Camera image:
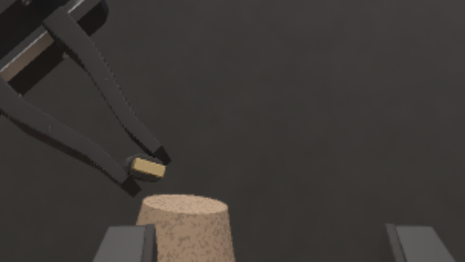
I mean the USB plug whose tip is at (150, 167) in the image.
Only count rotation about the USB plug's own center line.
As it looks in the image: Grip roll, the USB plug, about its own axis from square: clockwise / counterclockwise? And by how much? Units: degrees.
29.6° counterclockwise
